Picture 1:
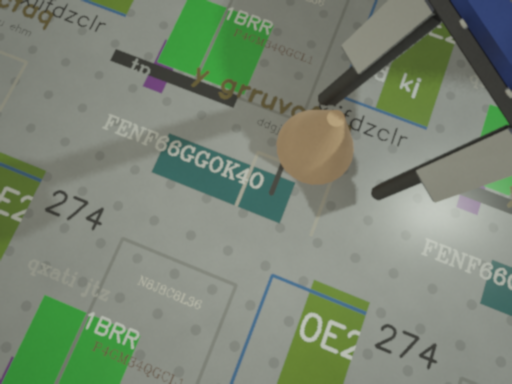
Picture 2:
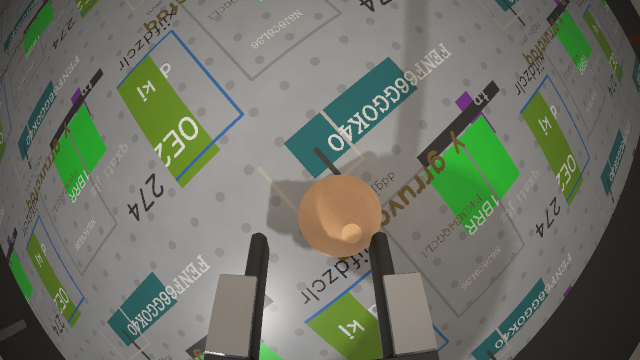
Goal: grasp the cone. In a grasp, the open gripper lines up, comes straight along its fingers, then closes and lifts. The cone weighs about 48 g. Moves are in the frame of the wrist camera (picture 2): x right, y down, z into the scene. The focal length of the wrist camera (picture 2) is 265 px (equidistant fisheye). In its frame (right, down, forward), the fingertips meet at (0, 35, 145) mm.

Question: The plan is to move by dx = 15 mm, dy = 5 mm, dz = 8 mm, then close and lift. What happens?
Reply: It slips out as the fingers close.
